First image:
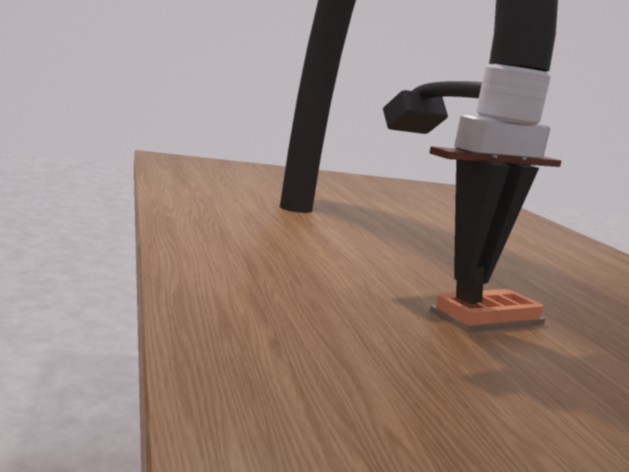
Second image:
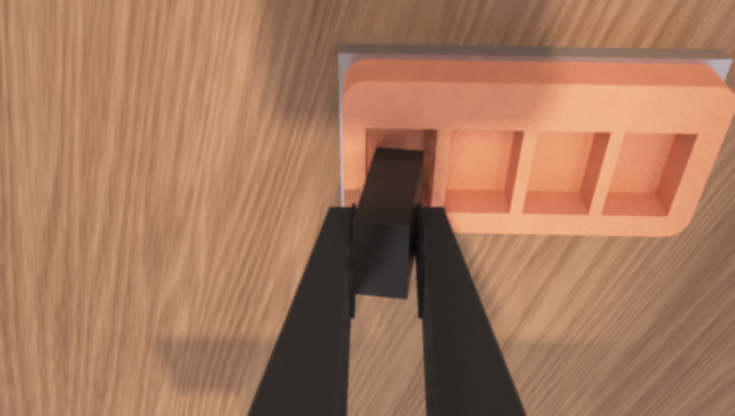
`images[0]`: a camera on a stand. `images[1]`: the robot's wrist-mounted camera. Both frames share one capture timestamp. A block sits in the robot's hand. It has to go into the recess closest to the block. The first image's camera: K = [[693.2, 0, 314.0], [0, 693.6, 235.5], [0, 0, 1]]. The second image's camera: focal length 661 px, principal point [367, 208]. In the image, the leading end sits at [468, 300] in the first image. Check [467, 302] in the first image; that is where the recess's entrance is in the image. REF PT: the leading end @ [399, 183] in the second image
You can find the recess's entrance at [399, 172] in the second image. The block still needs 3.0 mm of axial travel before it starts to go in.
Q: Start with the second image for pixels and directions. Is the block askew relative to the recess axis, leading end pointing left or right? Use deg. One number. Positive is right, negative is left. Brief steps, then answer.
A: Leading end at [399, 183]
30 mm back along its center line: [382, 256]
If it were straight, that would be at [401, 265]
The difference has a component of 19.2 px left
At about 4.63 px/mm, that's 19.2 / 4.63 = 4.1 mm
Its back end leans asin(4.1 / 30) = 8° that way, so its leading end points right
So: 8

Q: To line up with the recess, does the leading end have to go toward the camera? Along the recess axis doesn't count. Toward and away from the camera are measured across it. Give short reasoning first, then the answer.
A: The second image: leading end at [399, 183], recess at [399, 172]
The first image: leading end at [468, 300], recess at [467, 302]
Let g be the gap along the axis, d the offset away from the second image's camera, and s the offset to the right in the second image
s ≈ -0.1 mm
In the second image it looks 2.9 mm out along the axis: 0.58 g + 0.81 d = 2.9
In the first image it looks 2.6 mm out along the axis: 0.96 g - 0.18 d + 0.22 s = 2.6
Solving: g = 3.0 mm, d = 1.4 mm
So: Yes

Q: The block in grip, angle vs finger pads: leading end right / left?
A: Right

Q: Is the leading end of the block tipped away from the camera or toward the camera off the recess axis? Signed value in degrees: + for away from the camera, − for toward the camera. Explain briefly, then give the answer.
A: Leading end at [399, 183]
30 mm back along its center line: [382, 256]
If it were straight, that would be at [401, 265]
The difference has a component of 8.4 px toward the camera
At about 3.39 px/mm, that's 8.4 / 3.39 = 2.5 mm
Its back end leans asin(2.5 / 30) = 5° that way, so its leading end points away from the camera
So: 5

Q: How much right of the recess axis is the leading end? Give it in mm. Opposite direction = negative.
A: -0.1
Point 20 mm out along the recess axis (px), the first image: [471, 280]
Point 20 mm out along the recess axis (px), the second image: [401, 222]
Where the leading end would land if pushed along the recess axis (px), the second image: [399, 176]
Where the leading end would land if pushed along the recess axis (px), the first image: [468, 303]
